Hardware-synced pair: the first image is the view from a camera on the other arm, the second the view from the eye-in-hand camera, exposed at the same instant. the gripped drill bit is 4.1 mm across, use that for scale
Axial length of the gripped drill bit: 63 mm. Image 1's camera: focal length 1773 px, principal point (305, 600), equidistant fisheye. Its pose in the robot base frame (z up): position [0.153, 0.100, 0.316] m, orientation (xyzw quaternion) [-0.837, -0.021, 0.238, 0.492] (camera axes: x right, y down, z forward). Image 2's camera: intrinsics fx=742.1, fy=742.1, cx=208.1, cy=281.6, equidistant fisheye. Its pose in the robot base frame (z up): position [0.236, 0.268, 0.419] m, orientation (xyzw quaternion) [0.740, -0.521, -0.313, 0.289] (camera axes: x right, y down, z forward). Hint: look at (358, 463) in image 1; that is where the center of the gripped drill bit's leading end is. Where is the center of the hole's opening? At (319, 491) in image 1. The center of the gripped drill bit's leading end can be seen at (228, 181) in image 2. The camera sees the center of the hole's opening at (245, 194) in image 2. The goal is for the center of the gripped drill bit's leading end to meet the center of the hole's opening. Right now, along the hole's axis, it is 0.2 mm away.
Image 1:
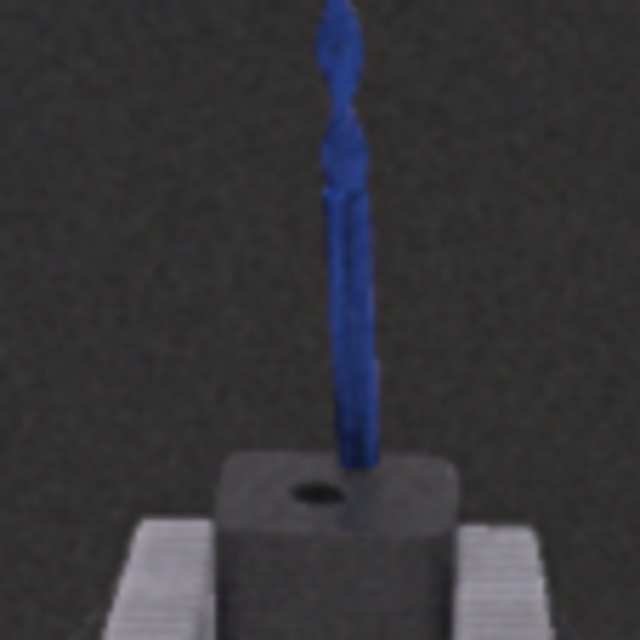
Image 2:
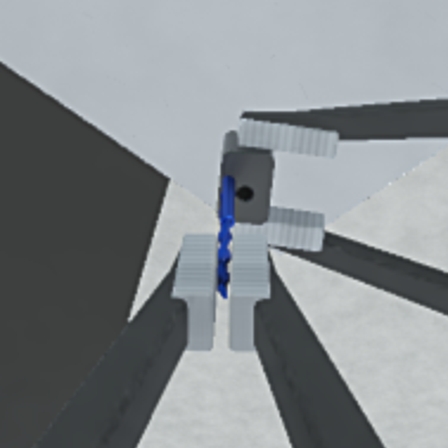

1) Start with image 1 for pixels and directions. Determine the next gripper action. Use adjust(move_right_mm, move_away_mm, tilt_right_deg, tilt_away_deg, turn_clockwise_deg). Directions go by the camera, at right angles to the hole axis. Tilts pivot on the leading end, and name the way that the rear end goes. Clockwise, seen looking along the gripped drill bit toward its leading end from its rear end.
adjust(-3.7, -5.2, 3, 0, 0)
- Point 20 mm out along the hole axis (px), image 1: (319, 295)
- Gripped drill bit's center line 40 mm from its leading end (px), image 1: (339, 62)
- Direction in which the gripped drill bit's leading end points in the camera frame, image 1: [0.05, 0.84, 0.54]
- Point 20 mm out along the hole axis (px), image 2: (245, 220)
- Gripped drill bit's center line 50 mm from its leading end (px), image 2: (224, 263)
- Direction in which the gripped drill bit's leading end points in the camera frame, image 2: [0.04, -0.51, 0.86]
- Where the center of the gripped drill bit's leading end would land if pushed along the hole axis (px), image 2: (228, 181)
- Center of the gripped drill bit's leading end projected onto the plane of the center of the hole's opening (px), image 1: (358, 466)
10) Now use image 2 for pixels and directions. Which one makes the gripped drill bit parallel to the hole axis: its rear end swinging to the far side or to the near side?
Near side
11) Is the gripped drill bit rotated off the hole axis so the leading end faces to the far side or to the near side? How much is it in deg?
Near side, 3°
